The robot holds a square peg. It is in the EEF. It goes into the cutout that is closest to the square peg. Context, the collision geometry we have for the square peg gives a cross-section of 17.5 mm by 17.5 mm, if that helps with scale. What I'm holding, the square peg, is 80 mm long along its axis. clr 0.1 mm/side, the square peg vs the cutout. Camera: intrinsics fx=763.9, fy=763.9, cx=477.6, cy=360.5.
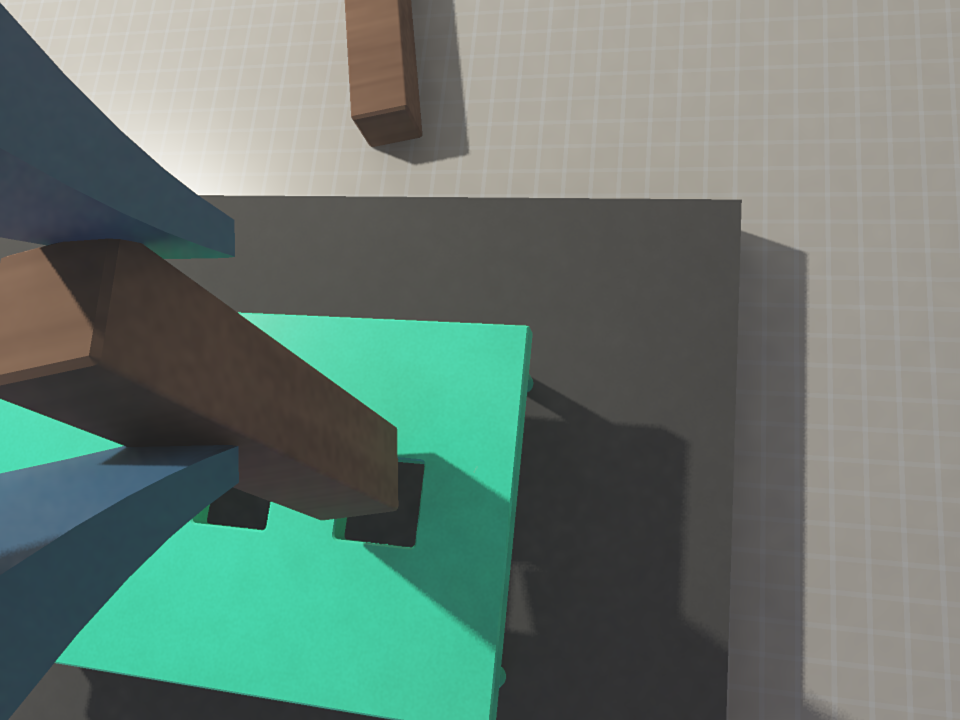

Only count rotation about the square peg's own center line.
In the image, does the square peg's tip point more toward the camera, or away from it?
Away
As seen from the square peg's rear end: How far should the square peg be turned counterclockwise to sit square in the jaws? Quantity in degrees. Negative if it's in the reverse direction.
-10.7
